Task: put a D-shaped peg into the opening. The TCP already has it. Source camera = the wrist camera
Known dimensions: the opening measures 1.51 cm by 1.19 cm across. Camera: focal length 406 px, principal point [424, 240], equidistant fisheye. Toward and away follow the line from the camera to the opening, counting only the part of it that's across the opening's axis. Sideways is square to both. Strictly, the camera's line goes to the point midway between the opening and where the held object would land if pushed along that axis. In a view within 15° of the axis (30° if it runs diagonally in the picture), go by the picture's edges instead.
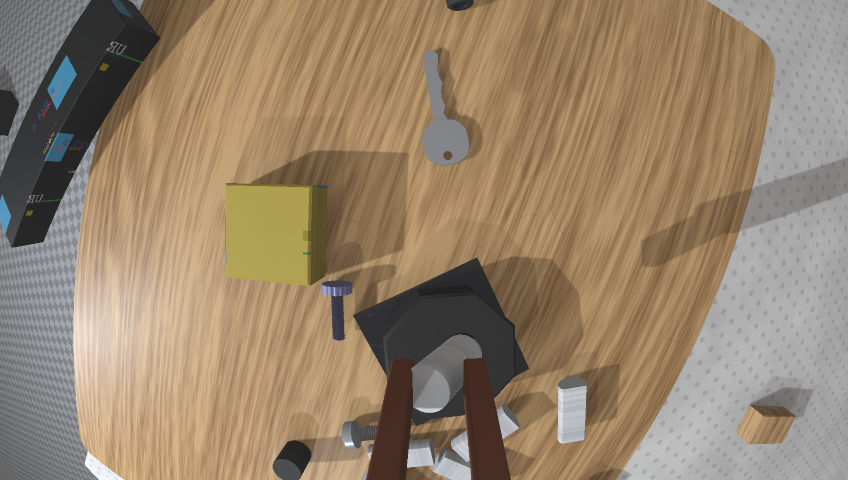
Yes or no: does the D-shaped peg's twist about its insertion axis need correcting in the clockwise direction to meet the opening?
No

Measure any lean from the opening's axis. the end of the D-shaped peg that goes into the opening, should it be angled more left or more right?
left

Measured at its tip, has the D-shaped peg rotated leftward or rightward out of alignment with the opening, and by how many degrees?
Rightward, 25°

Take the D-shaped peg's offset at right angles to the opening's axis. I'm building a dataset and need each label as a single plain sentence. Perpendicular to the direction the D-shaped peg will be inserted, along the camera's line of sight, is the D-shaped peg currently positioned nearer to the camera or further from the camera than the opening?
It is positioned nearer to the camera.

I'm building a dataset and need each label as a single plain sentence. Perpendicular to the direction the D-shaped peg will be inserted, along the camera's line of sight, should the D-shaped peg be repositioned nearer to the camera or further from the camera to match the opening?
It should be repositioned further from the camera.
